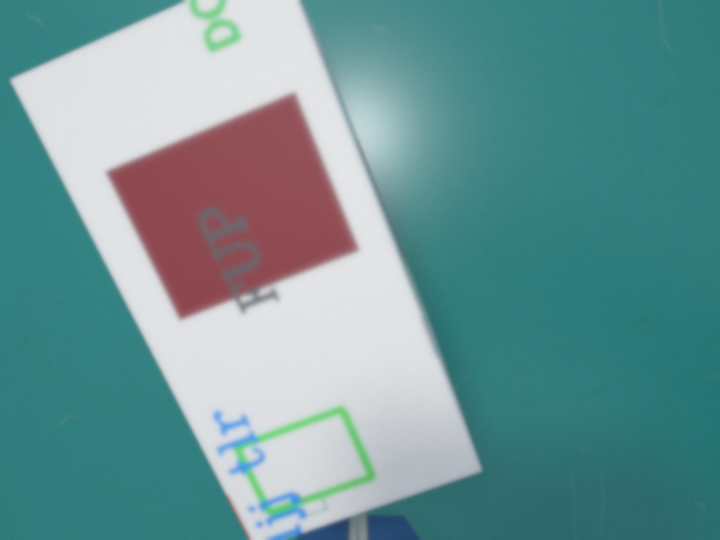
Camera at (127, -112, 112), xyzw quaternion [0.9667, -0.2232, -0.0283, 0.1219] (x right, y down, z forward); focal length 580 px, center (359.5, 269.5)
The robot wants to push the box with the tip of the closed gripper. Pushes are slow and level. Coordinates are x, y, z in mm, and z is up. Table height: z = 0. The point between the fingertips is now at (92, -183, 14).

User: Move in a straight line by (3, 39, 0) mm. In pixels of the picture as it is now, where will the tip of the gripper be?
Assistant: (278, 362)

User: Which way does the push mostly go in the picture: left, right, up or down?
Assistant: up

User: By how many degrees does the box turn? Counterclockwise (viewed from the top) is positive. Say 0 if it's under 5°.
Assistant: -17

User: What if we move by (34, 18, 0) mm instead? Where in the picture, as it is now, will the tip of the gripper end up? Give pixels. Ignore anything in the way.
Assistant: (477, 389)
